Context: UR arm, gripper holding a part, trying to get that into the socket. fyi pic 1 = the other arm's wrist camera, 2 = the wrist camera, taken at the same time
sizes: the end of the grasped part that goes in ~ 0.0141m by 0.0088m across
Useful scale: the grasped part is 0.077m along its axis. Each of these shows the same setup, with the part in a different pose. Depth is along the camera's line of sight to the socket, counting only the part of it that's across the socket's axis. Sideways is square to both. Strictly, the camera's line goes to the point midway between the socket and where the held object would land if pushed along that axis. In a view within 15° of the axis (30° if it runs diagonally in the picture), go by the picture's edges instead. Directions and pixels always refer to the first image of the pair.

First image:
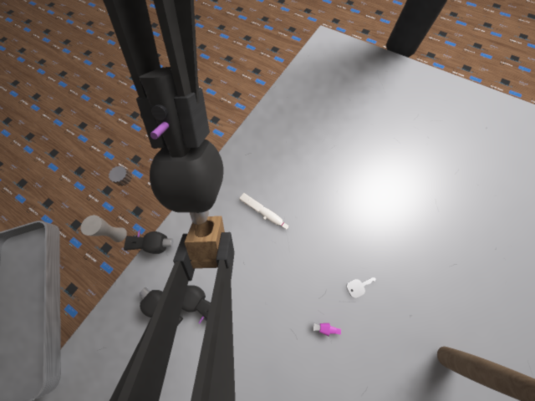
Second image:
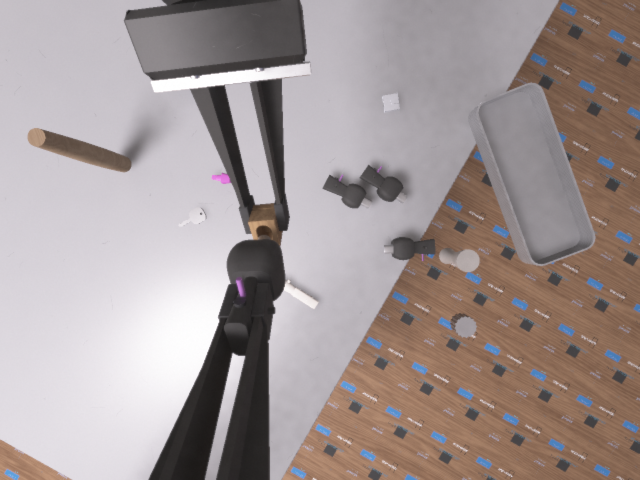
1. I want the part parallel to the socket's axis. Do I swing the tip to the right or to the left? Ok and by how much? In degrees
0.9° left
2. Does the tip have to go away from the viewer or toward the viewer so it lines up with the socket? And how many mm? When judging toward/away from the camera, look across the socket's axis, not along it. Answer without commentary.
1.9 mm toward
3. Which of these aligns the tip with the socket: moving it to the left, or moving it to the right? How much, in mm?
0.3 mm right
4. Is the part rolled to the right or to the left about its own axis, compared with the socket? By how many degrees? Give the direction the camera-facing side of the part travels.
3.4° left
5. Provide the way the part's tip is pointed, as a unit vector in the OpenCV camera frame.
[0.03, 0.79, 0.61]

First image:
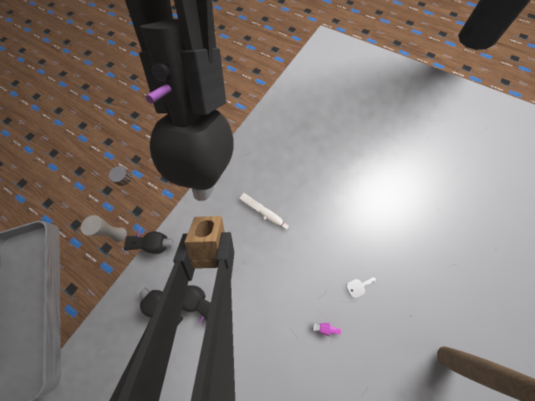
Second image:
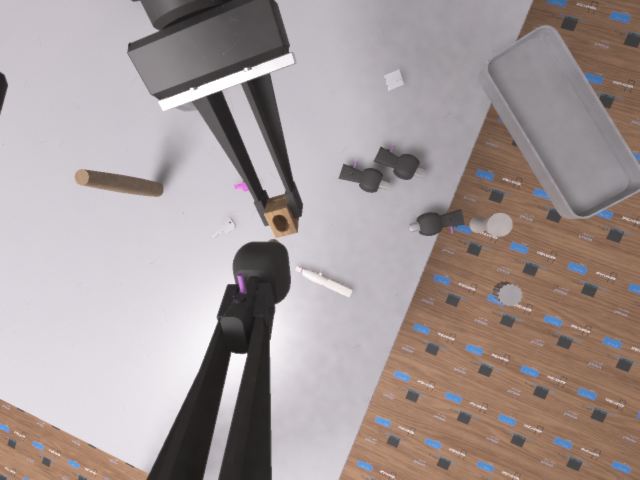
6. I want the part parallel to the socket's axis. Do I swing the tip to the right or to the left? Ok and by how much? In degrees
0.6° right
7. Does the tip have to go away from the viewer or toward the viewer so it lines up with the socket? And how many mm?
1.5 mm toward
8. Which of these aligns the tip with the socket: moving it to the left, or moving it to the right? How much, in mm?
4.3 mm left
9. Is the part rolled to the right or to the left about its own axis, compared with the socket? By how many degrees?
14.6° left
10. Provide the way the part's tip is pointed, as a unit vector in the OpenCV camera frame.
[-0.03, 0.73, 0.68]

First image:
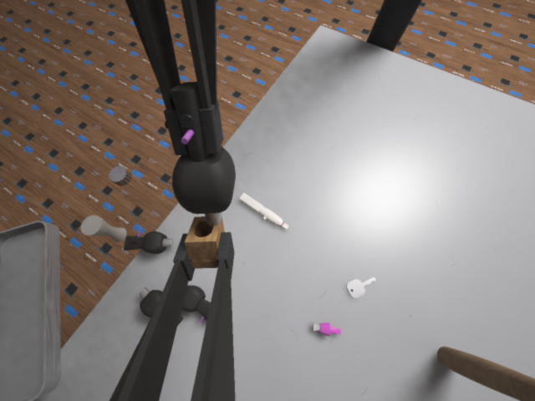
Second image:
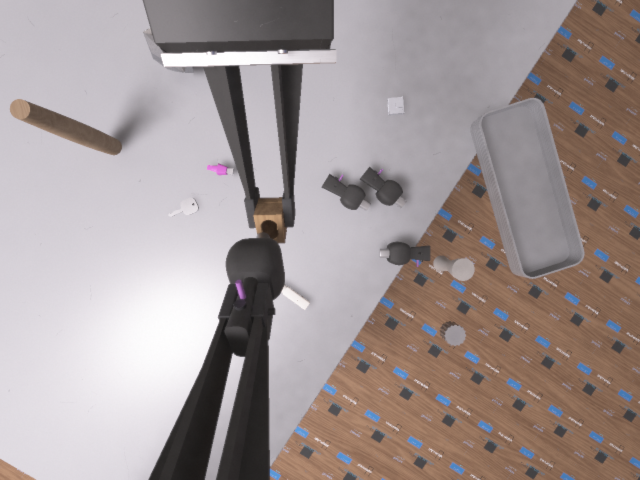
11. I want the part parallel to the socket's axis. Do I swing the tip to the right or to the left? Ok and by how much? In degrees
0.0°
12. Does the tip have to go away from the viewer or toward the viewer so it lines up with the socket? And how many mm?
6.1 mm toward
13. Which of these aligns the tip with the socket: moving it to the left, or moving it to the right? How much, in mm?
7.2 mm left
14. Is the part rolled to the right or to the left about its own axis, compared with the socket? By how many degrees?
1.1° right
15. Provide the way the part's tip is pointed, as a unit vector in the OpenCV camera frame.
[0.03, 0.82, 0.57]

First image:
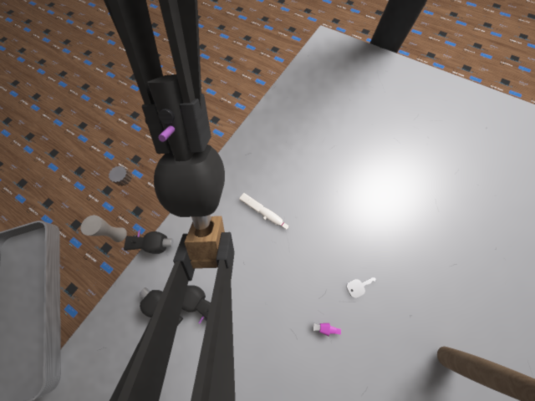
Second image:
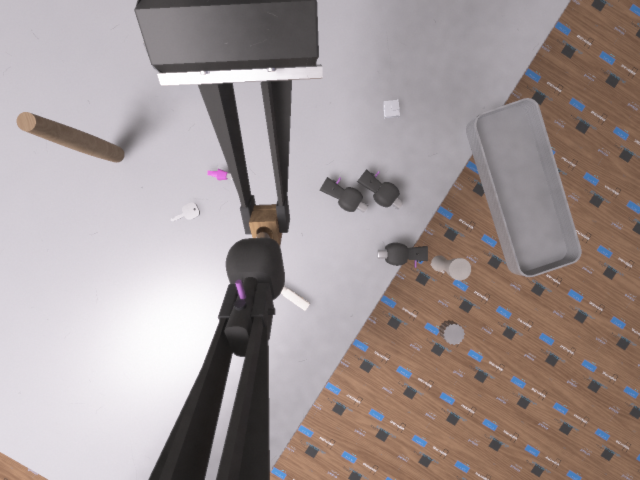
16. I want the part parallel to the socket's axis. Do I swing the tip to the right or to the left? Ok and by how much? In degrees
0.0°
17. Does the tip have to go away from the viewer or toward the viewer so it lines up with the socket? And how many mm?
0.0 mm
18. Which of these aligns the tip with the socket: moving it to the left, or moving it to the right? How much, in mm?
0.0 mm
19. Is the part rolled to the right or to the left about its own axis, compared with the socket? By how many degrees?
0.0°
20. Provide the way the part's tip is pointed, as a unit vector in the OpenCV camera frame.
[0.03, 0.82, 0.57]

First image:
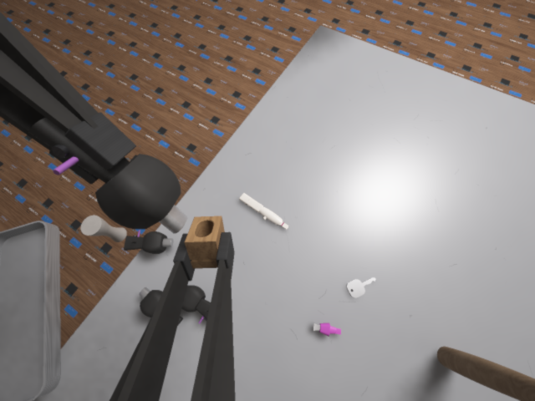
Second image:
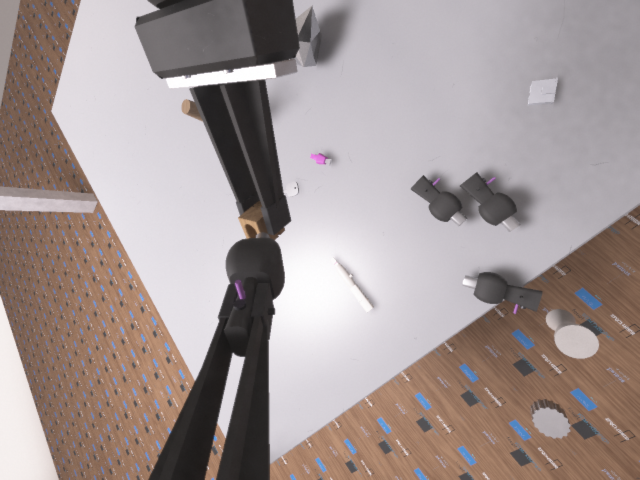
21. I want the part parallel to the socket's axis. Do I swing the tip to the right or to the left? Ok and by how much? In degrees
30.0° left
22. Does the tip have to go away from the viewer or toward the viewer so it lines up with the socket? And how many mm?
5.6 mm toward
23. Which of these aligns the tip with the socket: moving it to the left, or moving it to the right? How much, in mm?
12.3 mm right
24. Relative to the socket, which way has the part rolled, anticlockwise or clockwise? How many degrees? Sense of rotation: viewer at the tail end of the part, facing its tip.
7.0° clockwise
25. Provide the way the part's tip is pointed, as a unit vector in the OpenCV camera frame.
[0.57, 0.67, 0.48]
